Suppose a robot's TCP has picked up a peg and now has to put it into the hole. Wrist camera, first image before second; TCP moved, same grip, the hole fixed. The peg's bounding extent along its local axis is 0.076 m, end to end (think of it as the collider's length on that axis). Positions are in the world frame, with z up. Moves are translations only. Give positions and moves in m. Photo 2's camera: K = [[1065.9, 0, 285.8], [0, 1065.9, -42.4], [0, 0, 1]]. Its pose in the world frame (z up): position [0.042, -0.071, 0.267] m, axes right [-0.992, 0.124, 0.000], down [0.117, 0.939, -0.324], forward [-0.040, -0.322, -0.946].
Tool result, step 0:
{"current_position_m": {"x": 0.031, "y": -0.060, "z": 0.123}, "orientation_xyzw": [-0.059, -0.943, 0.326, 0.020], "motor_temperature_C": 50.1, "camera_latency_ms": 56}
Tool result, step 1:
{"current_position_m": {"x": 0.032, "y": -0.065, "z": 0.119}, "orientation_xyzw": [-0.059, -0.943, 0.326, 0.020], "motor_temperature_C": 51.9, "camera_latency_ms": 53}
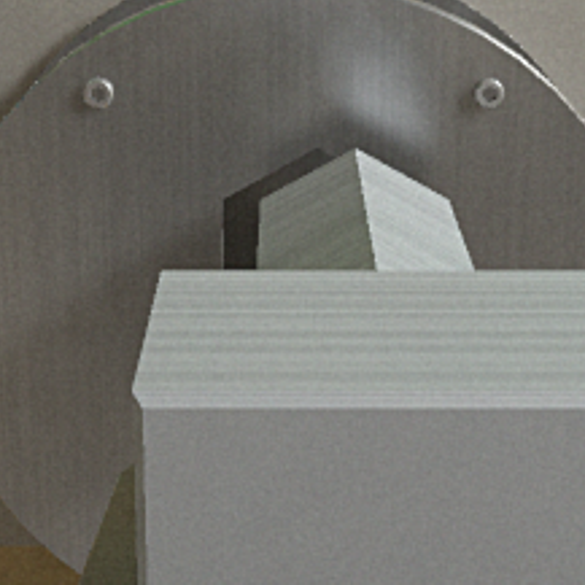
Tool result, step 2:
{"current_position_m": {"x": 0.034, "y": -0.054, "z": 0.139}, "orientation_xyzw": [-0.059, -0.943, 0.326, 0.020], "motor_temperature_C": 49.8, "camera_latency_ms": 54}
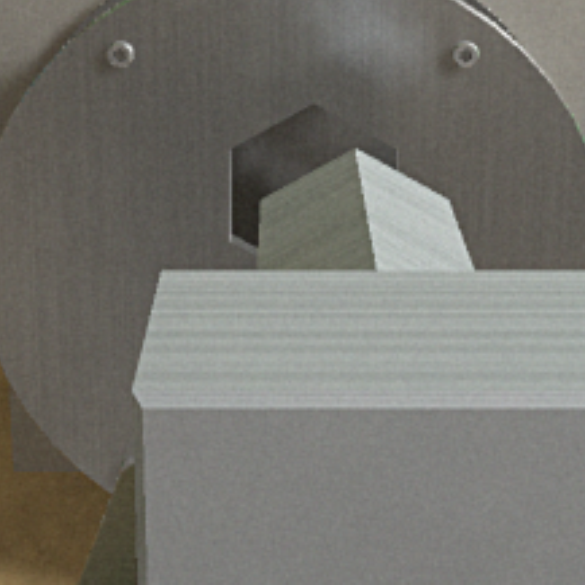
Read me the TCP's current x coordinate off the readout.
0.034
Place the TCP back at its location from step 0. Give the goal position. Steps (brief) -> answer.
Now at {"x": 0.034, "y": -0.054, "z": 0.139}
Move by {"x": -0.003, "y": -0.006, "z": -0.016}
x: 0.034 - 0.003 = 0.031
y: -0.054 - 0.006 = -0.060
z: 0.139 - 0.016 = 0.123
Final answer: {"x": 0.031, "y": -0.060, "z": 0.123}
